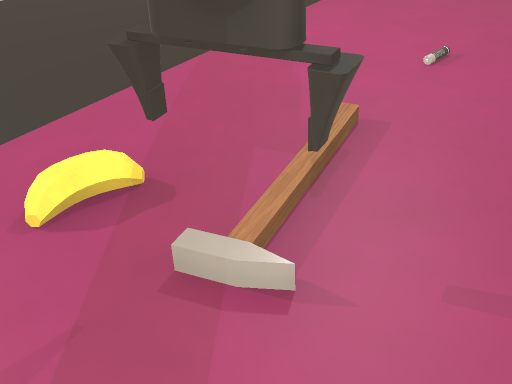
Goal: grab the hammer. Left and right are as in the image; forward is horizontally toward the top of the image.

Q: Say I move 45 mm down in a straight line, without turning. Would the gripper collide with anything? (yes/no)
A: no
